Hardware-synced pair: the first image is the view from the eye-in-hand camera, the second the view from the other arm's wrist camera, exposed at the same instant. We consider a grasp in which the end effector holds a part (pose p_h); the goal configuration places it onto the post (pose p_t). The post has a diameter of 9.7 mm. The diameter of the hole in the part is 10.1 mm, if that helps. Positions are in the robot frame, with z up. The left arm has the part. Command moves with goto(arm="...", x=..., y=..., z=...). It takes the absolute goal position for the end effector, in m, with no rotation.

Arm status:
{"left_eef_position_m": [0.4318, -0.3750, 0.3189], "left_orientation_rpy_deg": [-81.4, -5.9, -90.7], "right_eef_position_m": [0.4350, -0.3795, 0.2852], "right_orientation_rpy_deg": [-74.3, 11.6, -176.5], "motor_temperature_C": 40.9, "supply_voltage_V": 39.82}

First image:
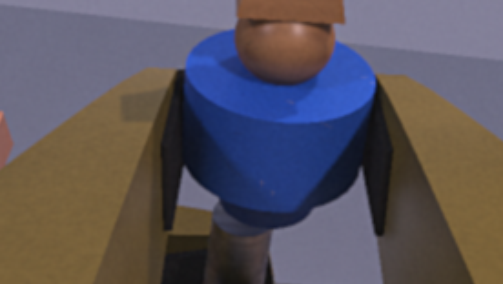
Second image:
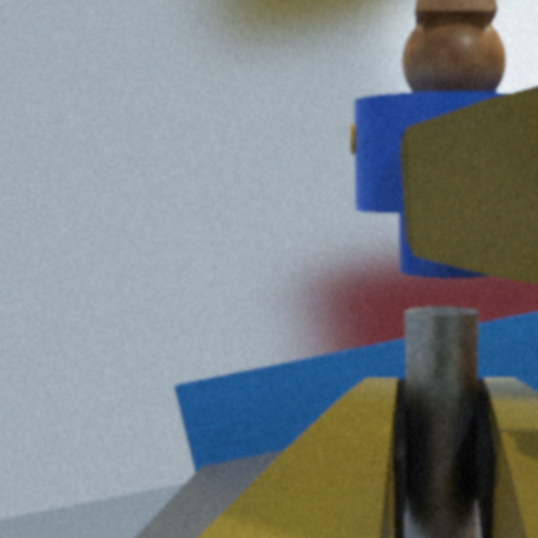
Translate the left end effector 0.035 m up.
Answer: goto(arm="left", x=0.4318, y=-0.3750, z=0.3539)
